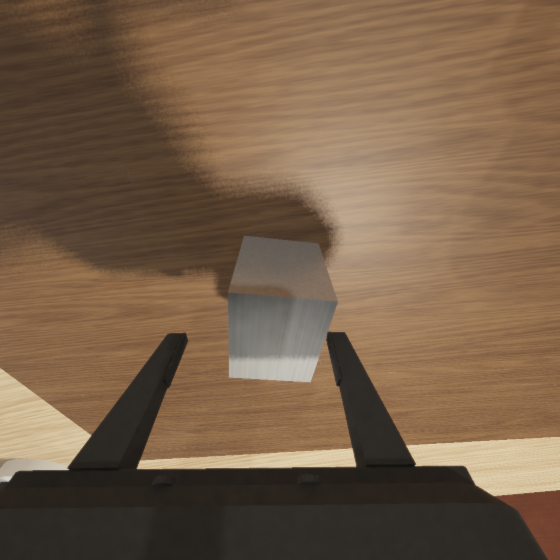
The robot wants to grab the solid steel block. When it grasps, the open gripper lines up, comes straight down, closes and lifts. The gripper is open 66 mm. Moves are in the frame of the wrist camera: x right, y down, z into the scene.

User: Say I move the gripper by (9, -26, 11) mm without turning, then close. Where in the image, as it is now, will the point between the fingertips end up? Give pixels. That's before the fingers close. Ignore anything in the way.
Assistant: (276, 280)

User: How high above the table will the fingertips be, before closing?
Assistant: 15 mm

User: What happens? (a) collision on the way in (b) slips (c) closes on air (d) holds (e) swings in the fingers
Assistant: d

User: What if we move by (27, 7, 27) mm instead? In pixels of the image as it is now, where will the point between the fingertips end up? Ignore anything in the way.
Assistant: (308, 336)

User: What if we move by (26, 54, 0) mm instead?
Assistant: (311, 448)

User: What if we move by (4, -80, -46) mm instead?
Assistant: (255, 84)

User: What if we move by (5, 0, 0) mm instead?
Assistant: (267, 335)

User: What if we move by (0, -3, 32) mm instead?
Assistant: (262, 318)
